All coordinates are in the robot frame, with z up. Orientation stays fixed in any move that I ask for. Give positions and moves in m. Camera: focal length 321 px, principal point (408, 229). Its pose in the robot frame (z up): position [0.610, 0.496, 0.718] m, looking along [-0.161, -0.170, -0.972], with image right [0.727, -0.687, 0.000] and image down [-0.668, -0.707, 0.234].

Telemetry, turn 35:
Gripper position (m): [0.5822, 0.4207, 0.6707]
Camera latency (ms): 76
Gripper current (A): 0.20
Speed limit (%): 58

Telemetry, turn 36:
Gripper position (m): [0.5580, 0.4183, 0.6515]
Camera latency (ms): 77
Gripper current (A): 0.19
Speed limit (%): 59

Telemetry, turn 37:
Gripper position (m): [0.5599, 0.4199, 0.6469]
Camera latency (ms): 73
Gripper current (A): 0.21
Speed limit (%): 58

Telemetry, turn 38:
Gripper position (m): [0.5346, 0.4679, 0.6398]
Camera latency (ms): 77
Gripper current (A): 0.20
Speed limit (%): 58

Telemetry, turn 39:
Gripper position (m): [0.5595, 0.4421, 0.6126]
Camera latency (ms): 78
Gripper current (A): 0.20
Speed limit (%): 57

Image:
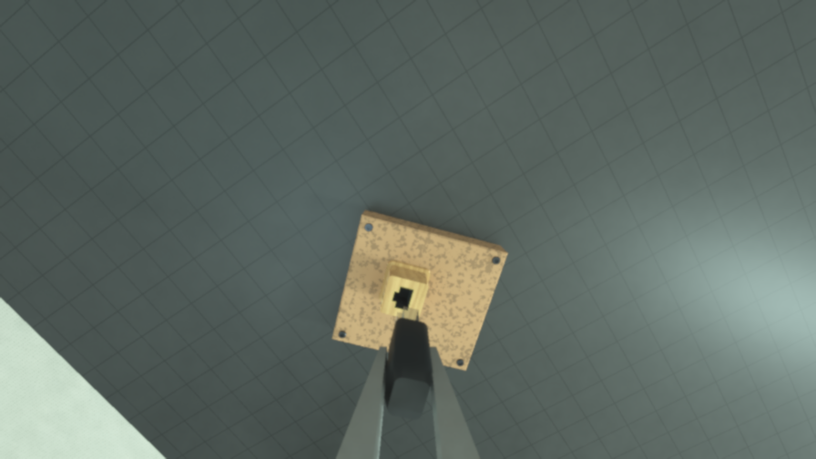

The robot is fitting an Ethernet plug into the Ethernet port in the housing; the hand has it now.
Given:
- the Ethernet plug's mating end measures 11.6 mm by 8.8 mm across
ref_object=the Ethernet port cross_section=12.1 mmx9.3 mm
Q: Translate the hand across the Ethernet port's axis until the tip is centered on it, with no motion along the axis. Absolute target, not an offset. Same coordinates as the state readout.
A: [0.5576, 0.4431, 0.6126]
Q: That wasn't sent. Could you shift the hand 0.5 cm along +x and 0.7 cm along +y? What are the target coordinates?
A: [0.5645, 0.4491, 0.6126]
